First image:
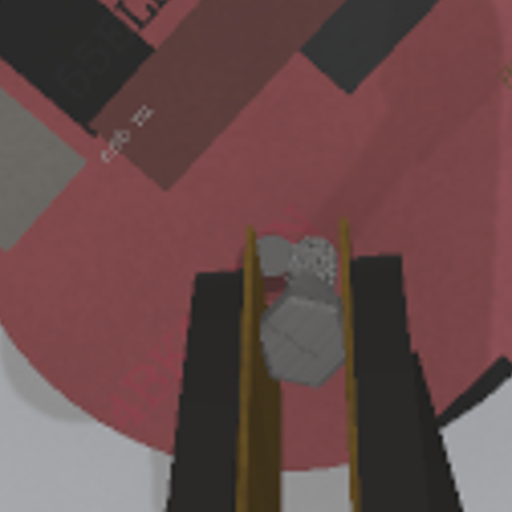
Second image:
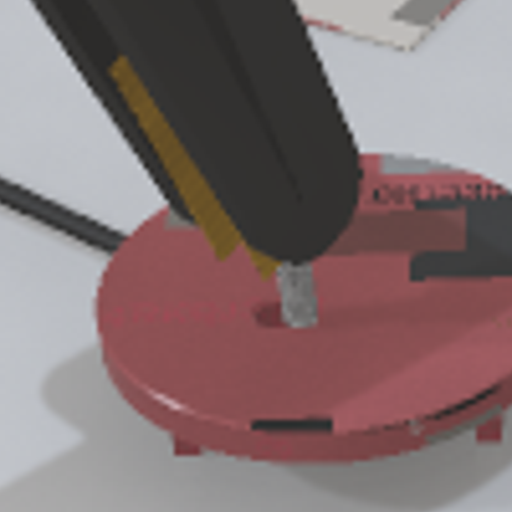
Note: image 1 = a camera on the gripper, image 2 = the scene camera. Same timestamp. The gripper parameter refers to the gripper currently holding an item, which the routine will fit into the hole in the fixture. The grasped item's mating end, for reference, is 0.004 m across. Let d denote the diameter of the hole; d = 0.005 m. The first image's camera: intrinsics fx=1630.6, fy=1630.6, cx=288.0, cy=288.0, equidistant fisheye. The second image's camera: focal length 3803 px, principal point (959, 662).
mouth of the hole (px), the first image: (271, 266)
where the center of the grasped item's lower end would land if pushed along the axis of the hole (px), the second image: (301, 322)
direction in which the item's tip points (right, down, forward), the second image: [0.01, 0.79, 0.61]
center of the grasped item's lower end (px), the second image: (301, 319)
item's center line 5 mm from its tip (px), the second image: (296, 282)
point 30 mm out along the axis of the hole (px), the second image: (245, 88)
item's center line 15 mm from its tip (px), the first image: (307, 315)
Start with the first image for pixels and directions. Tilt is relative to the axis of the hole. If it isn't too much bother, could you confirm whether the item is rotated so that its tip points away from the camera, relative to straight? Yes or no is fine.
Yes
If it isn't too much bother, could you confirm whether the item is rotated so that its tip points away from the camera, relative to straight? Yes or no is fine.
Yes
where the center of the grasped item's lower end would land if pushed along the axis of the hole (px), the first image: (313, 257)
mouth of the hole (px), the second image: (276, 312)
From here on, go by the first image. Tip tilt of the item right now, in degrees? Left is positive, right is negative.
-3.2°
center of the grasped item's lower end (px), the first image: (313, 258)
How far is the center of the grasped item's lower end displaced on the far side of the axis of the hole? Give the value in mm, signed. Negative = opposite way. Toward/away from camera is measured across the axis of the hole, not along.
-0.6
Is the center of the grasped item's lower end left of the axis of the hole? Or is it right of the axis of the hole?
right
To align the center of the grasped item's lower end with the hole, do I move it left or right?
left
